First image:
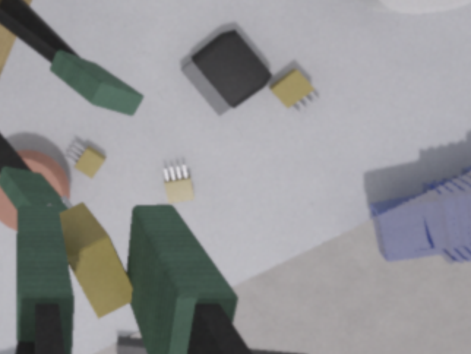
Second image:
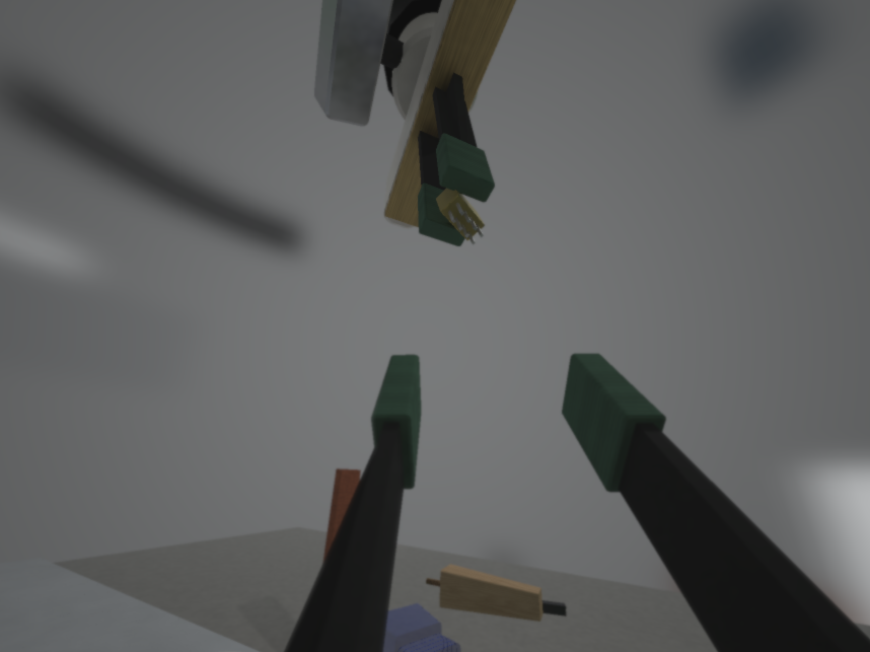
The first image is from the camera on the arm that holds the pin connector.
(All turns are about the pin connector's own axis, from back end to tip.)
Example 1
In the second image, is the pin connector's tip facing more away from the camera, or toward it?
Toward
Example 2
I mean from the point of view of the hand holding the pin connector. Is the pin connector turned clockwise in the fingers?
No
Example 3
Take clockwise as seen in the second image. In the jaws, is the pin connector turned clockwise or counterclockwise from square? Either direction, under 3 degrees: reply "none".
Clockwise
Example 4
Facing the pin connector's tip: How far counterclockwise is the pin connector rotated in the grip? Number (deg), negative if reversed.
-25.5
